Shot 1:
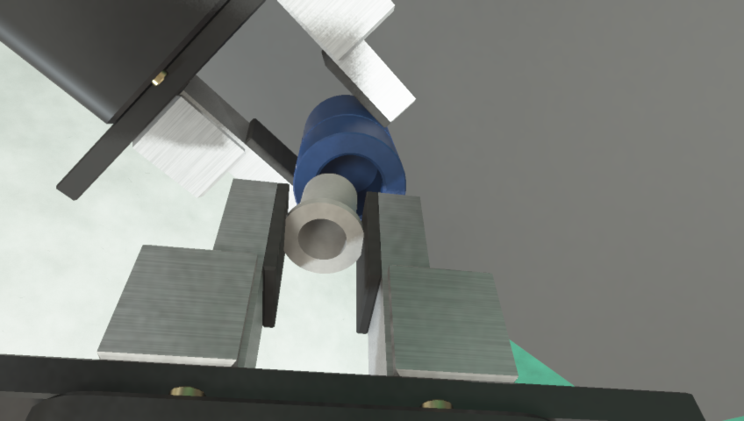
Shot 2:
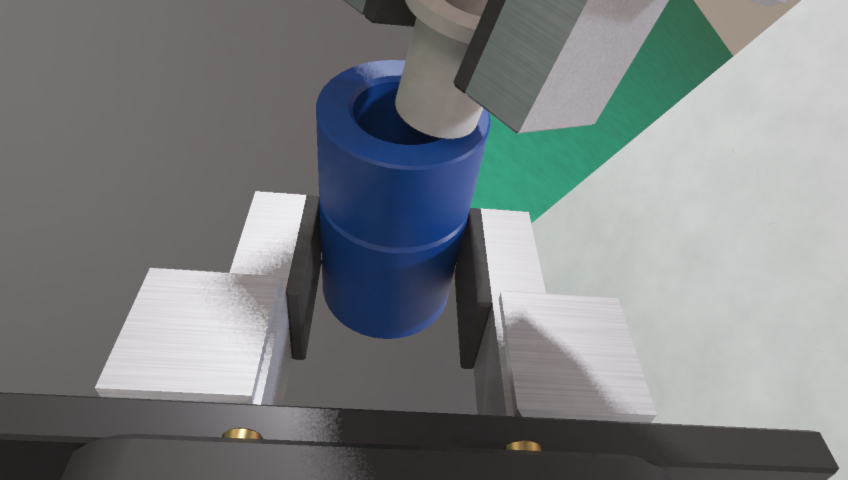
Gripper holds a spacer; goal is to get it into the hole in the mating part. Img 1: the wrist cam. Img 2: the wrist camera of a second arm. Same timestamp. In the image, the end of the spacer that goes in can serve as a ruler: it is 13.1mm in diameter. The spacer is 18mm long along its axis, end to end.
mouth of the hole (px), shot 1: (350, 187)
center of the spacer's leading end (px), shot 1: (330, 197)
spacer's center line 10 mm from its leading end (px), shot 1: (326, 219)
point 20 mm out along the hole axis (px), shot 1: (352, 222)
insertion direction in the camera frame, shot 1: [-0.07, -0.39, 0.92]
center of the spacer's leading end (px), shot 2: (436, 110)
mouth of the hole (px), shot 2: (404, 108)
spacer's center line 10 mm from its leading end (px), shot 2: (455, 53)
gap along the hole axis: 1.5 mm
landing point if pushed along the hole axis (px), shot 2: (435, 118)
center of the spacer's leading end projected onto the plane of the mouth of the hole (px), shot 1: (330, 195)

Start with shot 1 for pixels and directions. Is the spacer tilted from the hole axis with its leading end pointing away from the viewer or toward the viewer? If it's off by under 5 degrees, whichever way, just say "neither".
toward

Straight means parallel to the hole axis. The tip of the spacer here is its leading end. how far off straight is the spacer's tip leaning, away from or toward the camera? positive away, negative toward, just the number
-6°

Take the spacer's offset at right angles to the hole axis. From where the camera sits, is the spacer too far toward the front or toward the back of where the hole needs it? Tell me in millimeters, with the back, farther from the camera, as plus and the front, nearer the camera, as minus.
+1.9 mm

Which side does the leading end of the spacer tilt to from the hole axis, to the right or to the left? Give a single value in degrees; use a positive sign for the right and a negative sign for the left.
+5

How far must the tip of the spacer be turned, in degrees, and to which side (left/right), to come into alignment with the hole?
5 degrees, left

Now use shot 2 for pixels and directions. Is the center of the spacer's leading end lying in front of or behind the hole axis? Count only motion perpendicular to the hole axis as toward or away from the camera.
in front

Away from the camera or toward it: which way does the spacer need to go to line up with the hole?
away
